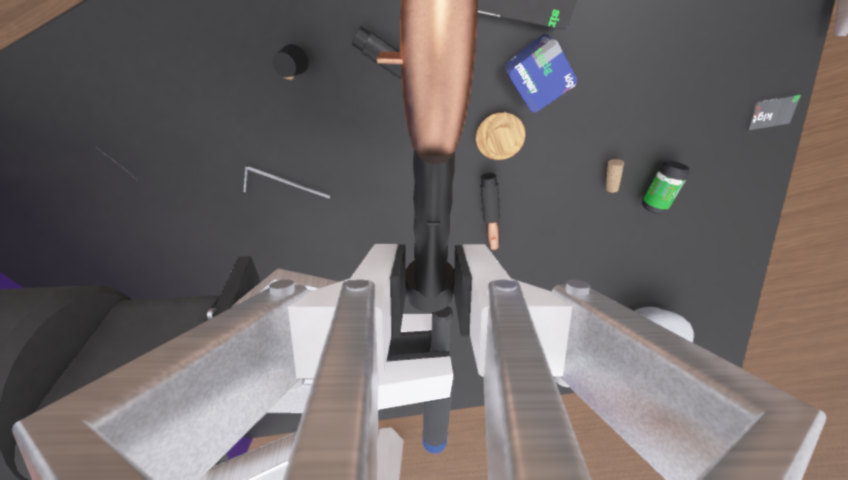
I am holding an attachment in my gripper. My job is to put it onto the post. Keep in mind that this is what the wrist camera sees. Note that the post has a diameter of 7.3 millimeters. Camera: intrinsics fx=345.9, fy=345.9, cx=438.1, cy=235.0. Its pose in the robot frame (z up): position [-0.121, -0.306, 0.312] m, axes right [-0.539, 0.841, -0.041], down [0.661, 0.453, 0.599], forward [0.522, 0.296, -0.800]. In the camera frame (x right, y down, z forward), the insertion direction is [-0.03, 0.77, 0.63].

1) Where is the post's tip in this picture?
[442, 311]
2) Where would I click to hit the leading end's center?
[429, 292]
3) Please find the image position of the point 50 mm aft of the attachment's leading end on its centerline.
[434, 155]
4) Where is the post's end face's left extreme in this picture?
[434, 310]
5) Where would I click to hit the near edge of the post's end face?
[442, 317]
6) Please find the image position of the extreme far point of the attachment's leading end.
[430, 274]
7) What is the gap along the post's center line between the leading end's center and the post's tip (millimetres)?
9 mm
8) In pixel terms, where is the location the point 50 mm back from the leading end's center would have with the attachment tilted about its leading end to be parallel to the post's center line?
[432, 149]
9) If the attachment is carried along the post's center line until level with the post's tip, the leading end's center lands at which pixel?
[429, 310]
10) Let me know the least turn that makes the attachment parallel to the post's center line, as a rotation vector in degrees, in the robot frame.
[2, -3, 1]
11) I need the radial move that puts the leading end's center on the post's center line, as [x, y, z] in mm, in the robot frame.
[-2.3, 3.9, -0.2]
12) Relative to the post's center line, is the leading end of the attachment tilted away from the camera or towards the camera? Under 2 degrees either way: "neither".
Away
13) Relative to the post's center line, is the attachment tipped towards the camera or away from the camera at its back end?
Towards
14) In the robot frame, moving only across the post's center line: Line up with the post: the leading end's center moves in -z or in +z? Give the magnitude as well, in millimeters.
0 mm
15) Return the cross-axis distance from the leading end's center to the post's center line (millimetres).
5 mm
